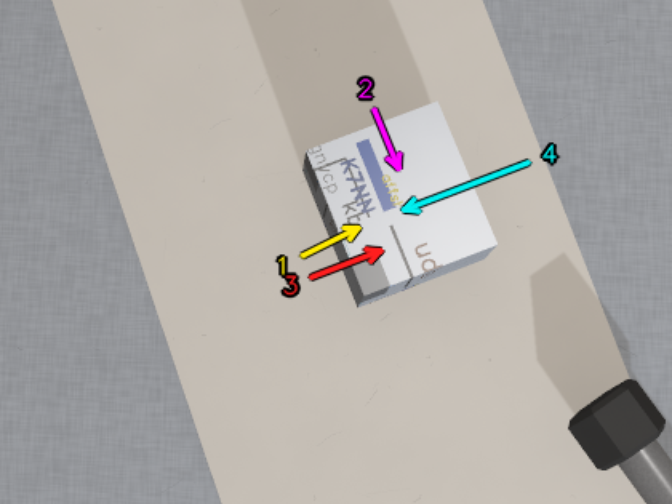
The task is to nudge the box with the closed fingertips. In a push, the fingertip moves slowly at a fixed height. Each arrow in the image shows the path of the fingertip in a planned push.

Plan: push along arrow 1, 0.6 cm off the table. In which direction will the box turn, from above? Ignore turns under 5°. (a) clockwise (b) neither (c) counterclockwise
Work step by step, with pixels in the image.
The push goes from [302, 255] to [358, 227].
In the image, it goes mostly right.
The center of mass is at [396, 206]. Projected to the push's height, it's at [393, 212].
The push's line passes through the center of mass.
Pushing right, through the center of mass, slides it with almost no turn.
Answer: b
